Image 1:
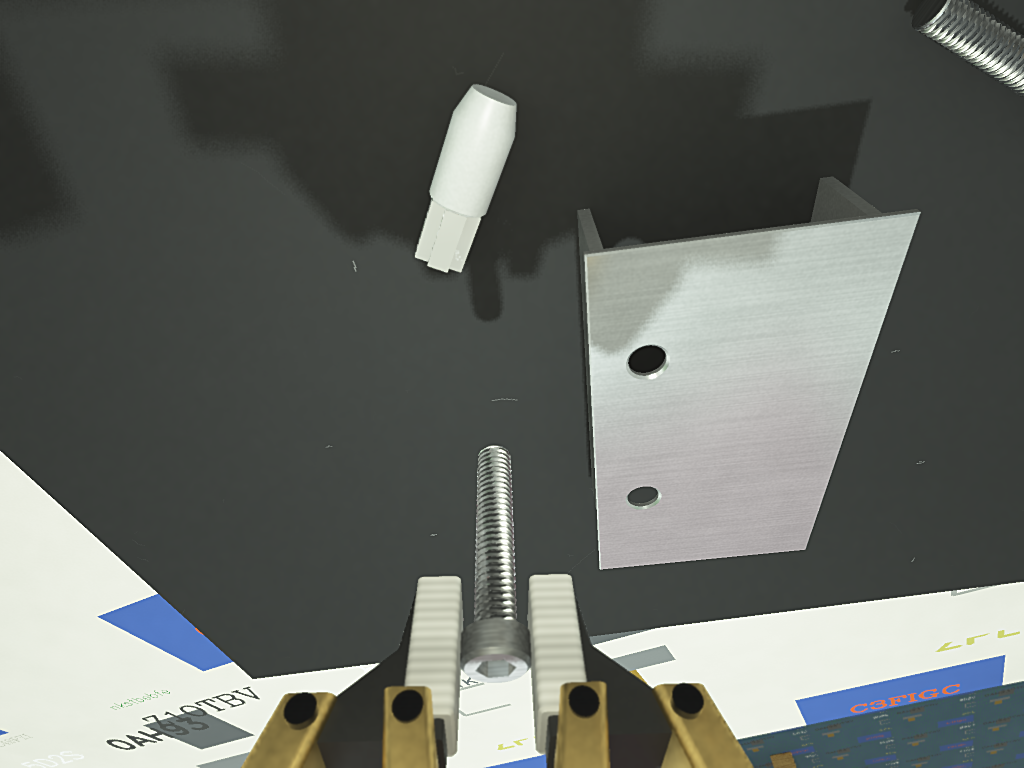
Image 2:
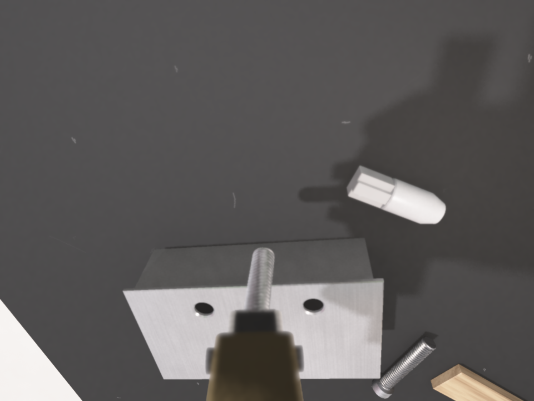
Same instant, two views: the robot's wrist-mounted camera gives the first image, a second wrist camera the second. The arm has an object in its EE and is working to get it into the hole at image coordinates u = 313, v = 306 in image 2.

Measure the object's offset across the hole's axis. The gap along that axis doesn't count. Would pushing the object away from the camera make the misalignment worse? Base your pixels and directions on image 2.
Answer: No
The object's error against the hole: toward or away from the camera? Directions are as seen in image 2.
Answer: Toward
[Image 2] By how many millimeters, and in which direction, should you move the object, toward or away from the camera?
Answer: 35.7 mm away from the camera
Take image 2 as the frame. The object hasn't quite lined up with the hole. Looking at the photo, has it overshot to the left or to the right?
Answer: It has overshot to the left.
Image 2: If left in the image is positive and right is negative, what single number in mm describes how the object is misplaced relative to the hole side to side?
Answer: +20.2 mm
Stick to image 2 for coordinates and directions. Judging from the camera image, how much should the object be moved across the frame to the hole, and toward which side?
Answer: 20.2 mm toward the right
